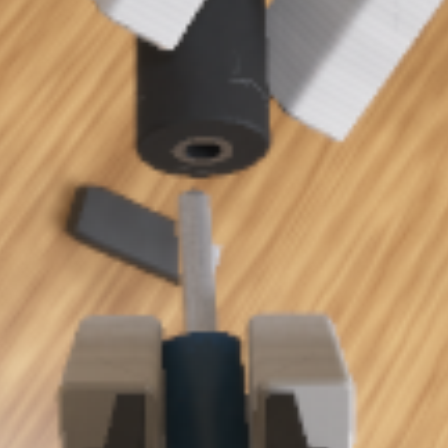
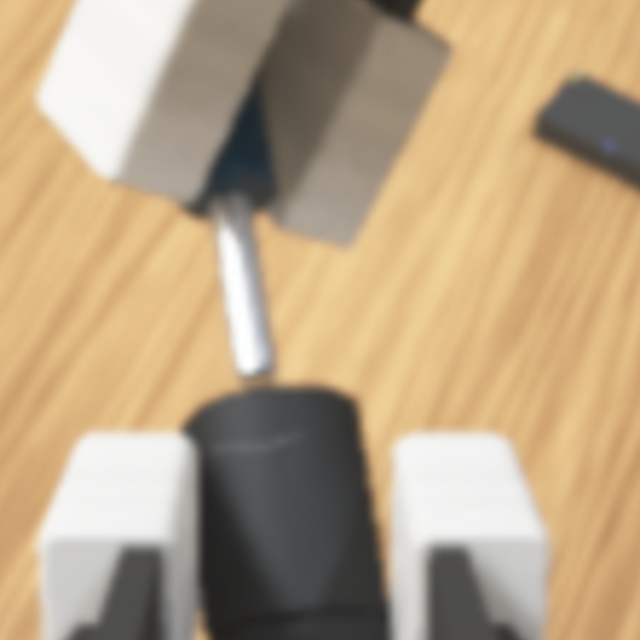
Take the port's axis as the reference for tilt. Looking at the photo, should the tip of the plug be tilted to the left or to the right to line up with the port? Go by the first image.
To the right.

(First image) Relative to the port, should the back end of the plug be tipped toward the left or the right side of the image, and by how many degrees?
Toward the left side, 2 degrees

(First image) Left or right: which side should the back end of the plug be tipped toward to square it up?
Left

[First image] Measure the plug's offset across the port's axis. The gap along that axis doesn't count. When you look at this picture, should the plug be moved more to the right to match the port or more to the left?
right

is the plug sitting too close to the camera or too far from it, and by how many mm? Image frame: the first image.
too far from the camera, 2.3 mm

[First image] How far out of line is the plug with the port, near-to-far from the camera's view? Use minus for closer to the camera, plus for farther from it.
+2.3 mm

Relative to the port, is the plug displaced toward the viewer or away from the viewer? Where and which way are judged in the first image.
Away from the viewer
